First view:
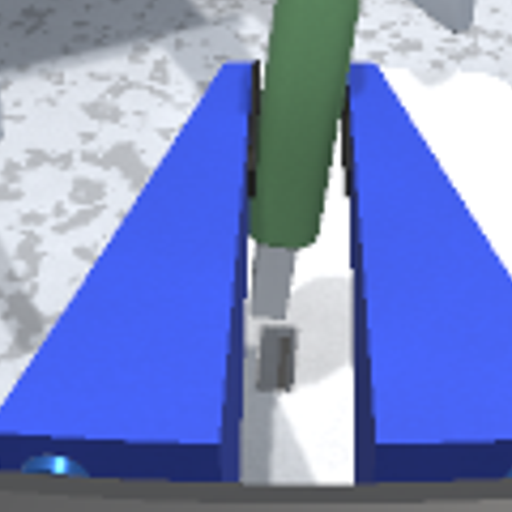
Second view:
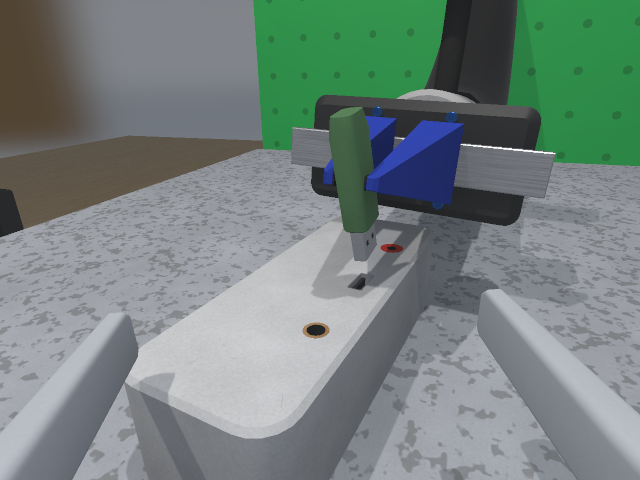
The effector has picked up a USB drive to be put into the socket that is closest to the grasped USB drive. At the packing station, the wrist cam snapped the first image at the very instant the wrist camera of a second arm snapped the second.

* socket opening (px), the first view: (277, 357)
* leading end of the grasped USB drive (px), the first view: (267, 292)
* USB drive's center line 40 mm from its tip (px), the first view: (314, 12)
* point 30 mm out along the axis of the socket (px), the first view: (287, 190)
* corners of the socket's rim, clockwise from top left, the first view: (262, 325), (296, 327), (292, 392), (256, 389)
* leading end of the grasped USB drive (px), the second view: (365, 252)
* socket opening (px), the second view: (361, 281)
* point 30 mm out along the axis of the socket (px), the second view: (362, 203)
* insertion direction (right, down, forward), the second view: [0.02, 0.93, 0.37]
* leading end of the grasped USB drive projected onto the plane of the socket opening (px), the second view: (365, 282)
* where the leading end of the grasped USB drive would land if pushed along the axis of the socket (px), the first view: (264, 355)

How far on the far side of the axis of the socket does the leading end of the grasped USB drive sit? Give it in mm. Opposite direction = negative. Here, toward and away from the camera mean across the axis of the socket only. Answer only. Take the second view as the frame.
-0.9

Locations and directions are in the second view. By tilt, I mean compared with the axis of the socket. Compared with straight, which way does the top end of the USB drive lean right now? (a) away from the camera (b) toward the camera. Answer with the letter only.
b

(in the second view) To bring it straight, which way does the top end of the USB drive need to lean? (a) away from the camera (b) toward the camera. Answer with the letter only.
a

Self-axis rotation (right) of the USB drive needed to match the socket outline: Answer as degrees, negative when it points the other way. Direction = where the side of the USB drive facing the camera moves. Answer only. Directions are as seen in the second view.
-2

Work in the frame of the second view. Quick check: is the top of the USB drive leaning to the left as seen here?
Yes.

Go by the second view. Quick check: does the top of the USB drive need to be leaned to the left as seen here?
No.
